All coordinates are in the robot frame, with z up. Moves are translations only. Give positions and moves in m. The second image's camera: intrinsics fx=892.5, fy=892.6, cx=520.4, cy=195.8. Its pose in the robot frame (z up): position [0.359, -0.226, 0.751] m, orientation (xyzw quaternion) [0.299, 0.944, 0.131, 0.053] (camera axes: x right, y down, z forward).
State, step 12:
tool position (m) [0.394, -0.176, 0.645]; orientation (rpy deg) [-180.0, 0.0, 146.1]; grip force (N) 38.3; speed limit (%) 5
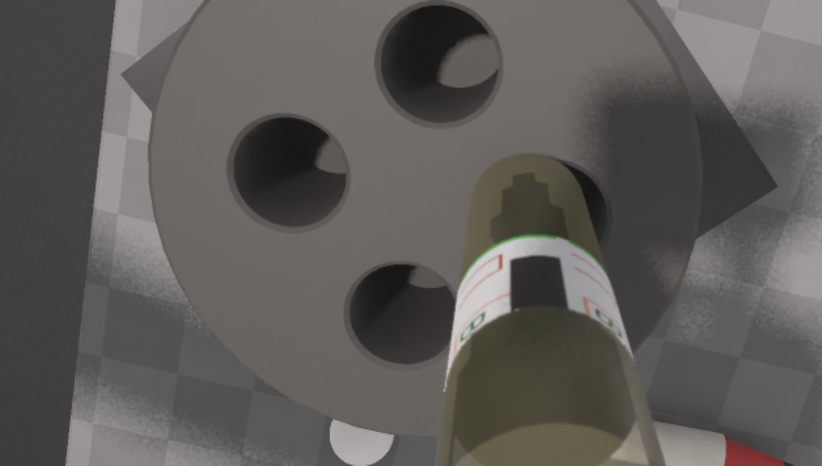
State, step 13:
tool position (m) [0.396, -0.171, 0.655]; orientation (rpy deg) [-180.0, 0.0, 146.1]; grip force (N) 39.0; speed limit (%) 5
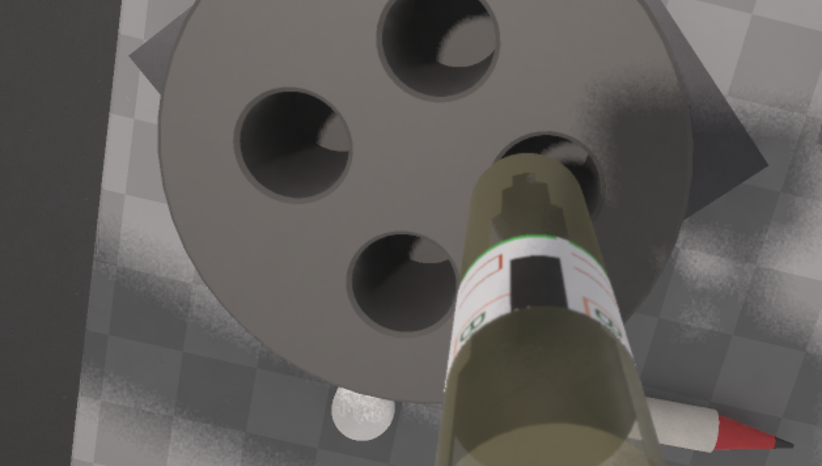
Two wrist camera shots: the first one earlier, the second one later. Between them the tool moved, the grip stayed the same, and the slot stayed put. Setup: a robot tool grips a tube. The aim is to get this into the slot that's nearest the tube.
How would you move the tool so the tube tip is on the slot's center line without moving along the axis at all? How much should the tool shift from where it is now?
[-0.003, 0.004, 0.000]
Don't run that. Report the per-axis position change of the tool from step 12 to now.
[0.002, 0.005, 0.010]
